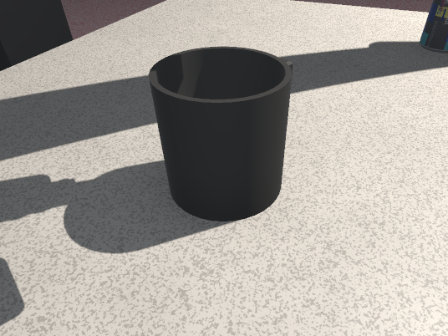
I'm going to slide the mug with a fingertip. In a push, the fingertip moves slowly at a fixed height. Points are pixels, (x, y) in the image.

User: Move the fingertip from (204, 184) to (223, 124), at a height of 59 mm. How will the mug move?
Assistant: It slides along with almost no turn.
